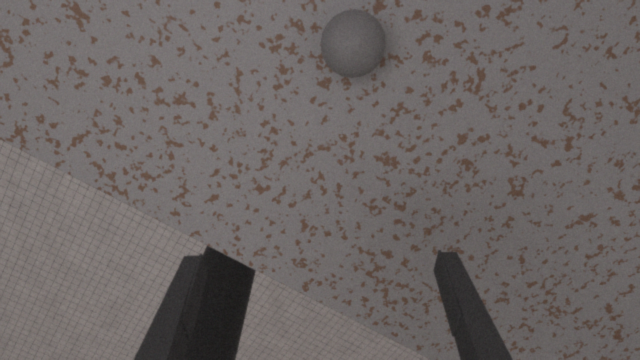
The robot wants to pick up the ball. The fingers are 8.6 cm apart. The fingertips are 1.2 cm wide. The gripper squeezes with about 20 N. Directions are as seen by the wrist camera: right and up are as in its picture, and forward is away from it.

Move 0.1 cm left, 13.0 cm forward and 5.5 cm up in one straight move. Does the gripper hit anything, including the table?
No

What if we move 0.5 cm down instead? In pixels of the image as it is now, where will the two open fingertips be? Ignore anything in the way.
[205, 275] and [435, 272]

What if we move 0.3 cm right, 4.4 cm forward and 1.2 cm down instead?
[237, 270] and [417, 267]

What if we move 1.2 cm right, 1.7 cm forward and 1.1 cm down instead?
[246, 281] and [453, 278]

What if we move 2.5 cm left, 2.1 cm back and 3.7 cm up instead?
[108, 162] and [375, 158]

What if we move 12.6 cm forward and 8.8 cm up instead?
[256, 96] and [383, 94]

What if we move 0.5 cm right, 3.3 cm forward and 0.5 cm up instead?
[235, 238] and [425, 236]

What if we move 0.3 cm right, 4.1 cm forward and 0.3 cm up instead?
[236, 240] and [418, 238]

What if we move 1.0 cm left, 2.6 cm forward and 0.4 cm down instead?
[199, 260] and [396, 257]
